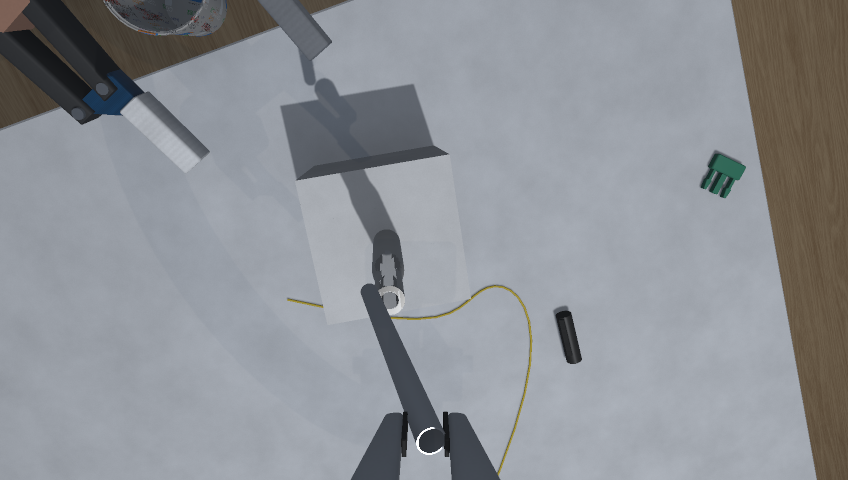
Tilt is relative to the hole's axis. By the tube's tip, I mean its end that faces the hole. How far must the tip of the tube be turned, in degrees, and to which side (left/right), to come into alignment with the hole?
9 degrees, right

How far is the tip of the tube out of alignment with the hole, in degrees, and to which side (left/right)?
9 degrees, left

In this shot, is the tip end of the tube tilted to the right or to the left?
It's tilted to the left.

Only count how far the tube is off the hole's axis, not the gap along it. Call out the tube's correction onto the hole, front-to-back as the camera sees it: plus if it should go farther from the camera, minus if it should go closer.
+5.5 mm

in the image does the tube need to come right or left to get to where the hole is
right

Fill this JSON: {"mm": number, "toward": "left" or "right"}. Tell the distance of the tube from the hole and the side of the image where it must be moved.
{"mm": 10.4, "toward": "right"}
